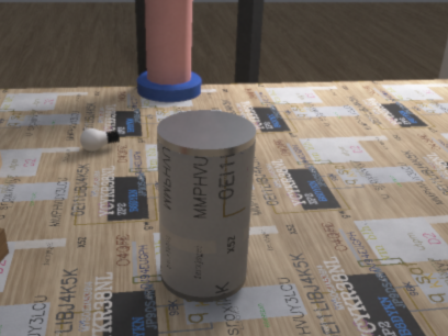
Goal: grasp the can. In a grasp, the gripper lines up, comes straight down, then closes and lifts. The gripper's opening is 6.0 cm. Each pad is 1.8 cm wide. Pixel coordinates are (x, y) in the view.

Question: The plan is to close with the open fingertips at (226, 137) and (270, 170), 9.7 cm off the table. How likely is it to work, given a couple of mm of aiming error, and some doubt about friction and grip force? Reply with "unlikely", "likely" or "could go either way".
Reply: unlikely
